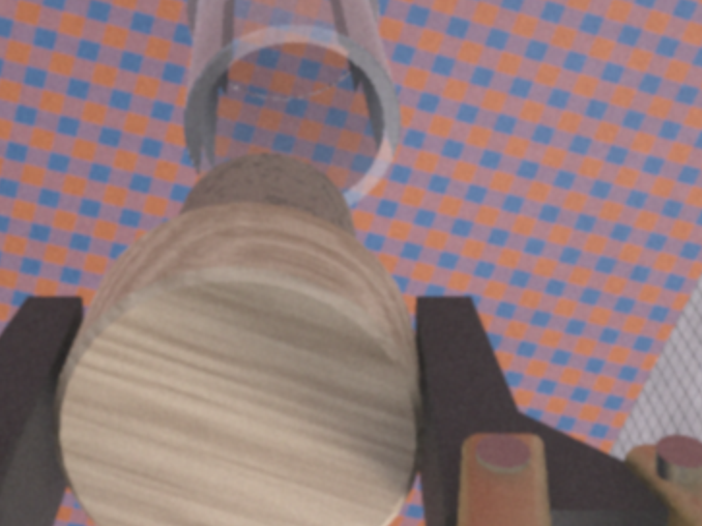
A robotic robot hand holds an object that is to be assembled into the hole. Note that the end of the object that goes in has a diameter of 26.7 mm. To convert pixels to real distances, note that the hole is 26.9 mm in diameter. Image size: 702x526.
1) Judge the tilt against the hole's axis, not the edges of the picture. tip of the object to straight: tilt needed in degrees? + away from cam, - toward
-5.2°
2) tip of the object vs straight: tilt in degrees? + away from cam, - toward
+5.2°
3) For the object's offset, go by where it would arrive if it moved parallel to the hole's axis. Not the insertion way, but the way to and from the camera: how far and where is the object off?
10.2 mm too far from the camera
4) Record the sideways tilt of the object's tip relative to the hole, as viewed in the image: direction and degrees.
Right, 3.9°
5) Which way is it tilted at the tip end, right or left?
right
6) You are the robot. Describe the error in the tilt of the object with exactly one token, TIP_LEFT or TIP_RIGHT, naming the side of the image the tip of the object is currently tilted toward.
TIP_RIGHT
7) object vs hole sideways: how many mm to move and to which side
4.6 mm, right
